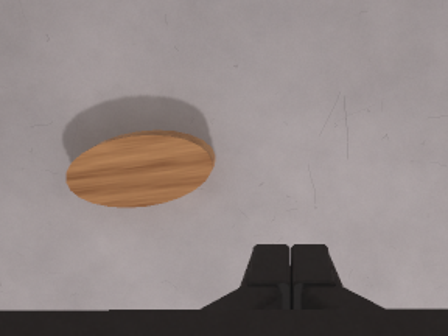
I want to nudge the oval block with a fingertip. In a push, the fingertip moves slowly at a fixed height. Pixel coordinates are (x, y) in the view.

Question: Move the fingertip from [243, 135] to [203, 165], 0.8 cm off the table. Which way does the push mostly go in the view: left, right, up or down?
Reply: left

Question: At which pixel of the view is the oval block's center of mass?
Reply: [142, 168]

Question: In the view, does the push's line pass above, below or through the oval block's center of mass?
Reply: Below it

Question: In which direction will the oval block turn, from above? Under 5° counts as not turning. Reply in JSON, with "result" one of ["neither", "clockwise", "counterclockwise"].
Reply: {"result": "clockwise"}
